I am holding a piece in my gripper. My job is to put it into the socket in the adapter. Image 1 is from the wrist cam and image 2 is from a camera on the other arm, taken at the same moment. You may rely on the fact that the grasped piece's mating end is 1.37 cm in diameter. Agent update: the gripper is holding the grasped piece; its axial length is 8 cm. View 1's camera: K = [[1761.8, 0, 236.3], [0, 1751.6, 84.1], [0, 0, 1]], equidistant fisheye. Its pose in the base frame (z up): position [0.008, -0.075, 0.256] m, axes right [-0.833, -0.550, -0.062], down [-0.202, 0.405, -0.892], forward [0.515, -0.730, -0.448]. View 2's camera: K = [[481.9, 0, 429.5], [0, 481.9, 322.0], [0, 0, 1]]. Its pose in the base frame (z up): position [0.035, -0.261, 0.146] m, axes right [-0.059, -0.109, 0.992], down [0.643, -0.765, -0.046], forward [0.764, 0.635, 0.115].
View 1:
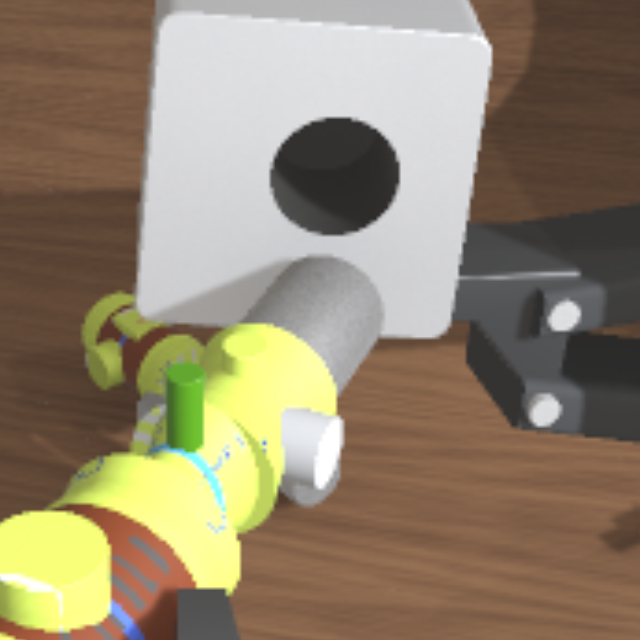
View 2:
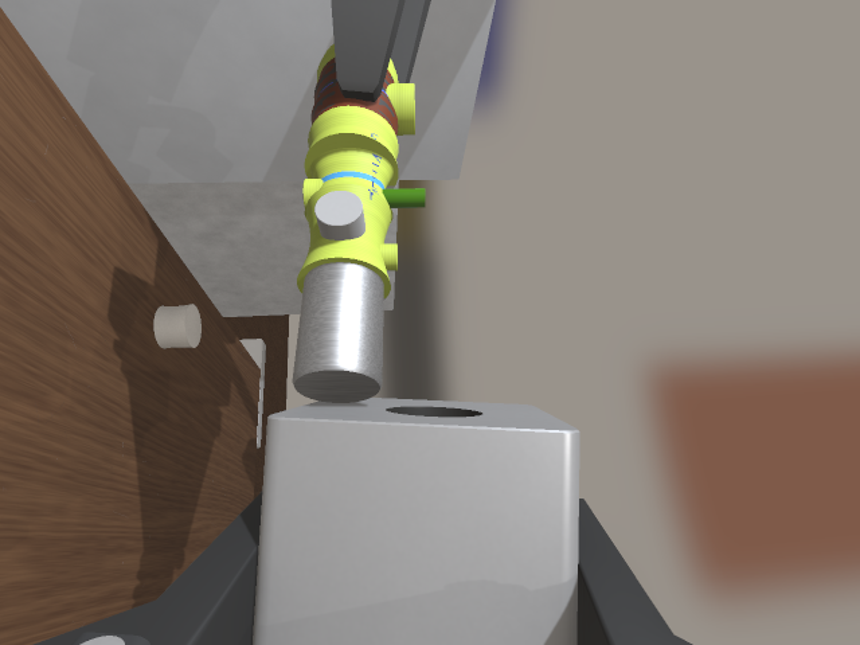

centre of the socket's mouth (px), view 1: (335, 177)
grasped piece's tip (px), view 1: (331, 304)
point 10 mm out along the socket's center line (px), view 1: (342, 214)
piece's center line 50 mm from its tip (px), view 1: (138, 552)
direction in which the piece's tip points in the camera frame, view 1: [0.41, -0.38, 0.83]
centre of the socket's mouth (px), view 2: (434, 411)
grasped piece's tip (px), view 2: (337, 387)
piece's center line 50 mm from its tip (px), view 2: (352, 162)
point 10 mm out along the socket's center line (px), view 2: (436, 346)
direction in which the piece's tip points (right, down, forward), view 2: [0.03, 0.86, -0.51]
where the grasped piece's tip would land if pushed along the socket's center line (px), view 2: (336, 407)
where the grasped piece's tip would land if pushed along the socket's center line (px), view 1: (329, 292)

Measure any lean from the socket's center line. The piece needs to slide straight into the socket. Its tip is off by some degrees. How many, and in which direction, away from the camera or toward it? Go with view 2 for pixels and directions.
26 degrees, toward the camera.

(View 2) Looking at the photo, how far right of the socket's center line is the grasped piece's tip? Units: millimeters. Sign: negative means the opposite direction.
-15
